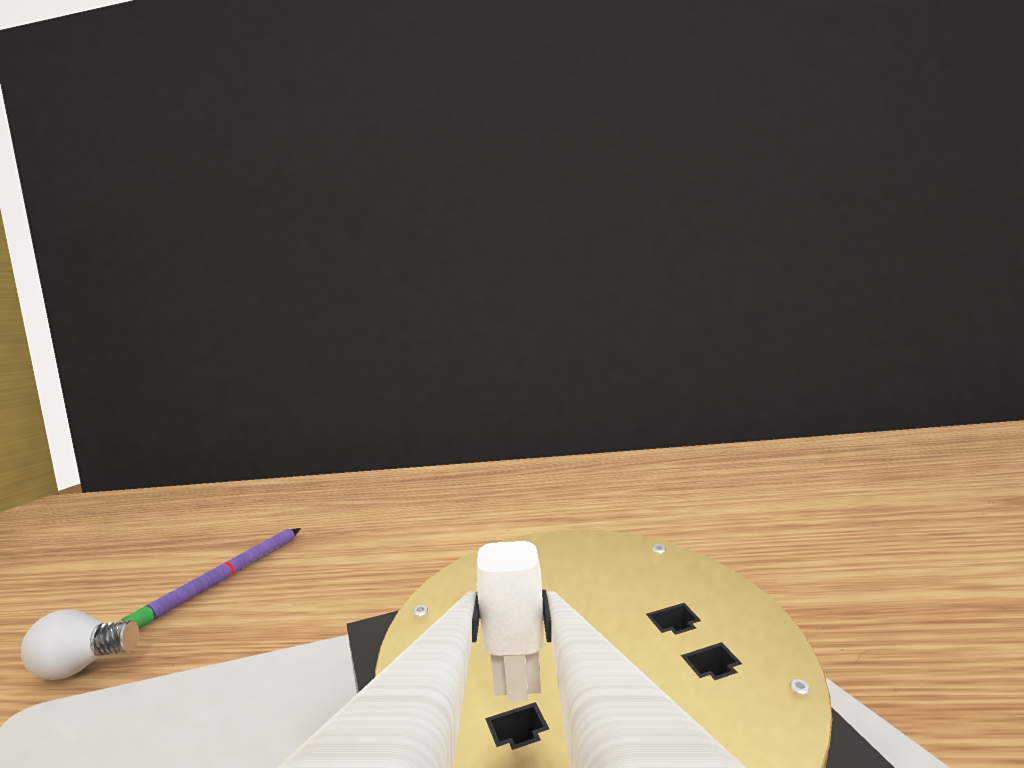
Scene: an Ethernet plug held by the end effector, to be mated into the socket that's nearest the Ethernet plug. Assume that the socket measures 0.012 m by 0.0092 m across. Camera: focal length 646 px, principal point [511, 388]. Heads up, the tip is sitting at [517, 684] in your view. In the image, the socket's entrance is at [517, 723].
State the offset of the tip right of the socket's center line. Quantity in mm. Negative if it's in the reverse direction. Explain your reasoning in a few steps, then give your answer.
Tip at [517, 684], socket at [517, 723]
Gap along the axis ≈ 12.1 mm
Pushed straight in, it lands at [519, 720]
Its miss has a component of 2.2 px right
Scale that way ≈ 3.86 px/mm
Offset = 2.2 / 3.86 = 0.6 mm
Answer: 0.6

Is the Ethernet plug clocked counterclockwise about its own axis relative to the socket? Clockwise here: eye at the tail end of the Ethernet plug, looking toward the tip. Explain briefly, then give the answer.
Across its tip, its midline runs from [494, 685] to [540, 683]
Matched to the socket, that would run from [496, 692] to [539, 677]
So it's rolled about 20° clockwise
Answer: No

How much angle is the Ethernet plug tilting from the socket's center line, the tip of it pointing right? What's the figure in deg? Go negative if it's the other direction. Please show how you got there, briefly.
Tip at [517, 684]
30 mm back along its center line: [509, 587]
If it were straight, that would be at [514, 586]
The difference has a component of 4.5 px left
At about 4.23 px/mm, that's 4.5 / 4.23 = 1.1 mm
Its tail end leans asin(1.1 / 30) = 2° that way, so its tip points right
Answer: 2

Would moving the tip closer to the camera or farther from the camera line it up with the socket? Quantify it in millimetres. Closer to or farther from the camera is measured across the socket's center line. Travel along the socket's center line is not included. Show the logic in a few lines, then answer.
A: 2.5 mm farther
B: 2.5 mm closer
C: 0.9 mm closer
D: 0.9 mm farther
Tip at [517, 684], socket at [517, 723]
Gap along the axis ≈ 12.1 mm
Pushed straight in, it lands at [519, 720]
Its miss has a component of 2.8 px farther from the camera
Scale that way ≈ 3.21 px/mm
Offset = 2.8 / 3.21 = 0.9 mm
Answer: C

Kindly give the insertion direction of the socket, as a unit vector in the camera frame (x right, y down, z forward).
[0.03, 0.94, 0.35]

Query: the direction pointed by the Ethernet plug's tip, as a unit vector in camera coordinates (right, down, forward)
[0.07, 0.93, 0.37]

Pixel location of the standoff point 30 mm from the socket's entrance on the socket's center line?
[513, 630]
